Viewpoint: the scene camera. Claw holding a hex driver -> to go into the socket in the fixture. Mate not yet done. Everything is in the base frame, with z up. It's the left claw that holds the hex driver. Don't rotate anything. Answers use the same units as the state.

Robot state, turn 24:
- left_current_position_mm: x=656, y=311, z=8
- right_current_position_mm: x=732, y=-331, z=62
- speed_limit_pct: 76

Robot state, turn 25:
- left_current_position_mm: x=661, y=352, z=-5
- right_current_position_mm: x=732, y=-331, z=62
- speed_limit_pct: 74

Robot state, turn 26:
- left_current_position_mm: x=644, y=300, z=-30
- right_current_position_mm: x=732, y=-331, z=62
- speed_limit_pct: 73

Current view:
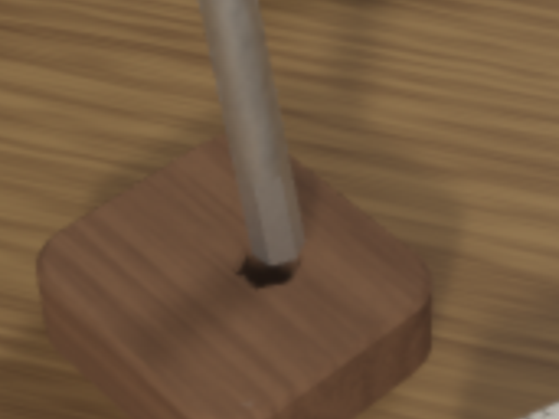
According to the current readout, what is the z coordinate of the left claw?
-30

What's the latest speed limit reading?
73%
